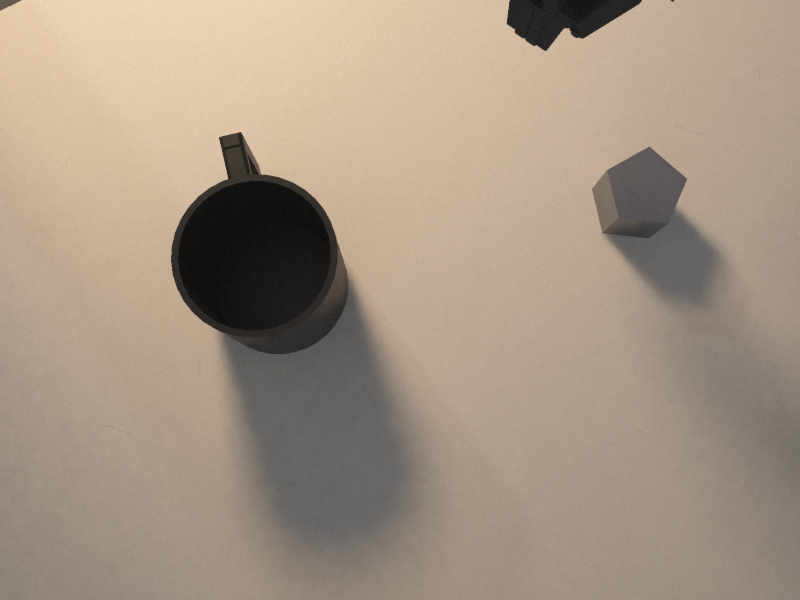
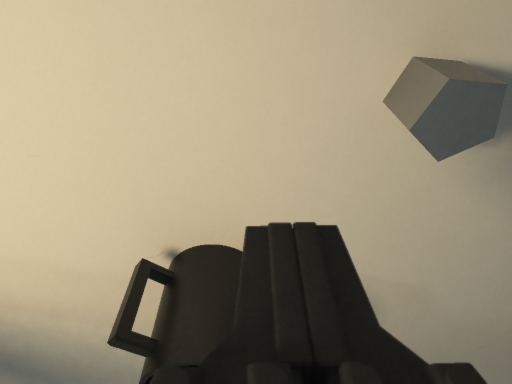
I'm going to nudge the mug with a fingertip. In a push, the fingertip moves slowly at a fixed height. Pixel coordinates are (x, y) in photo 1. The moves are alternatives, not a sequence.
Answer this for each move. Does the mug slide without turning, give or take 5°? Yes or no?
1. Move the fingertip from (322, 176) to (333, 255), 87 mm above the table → No
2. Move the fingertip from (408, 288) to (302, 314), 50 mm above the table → No
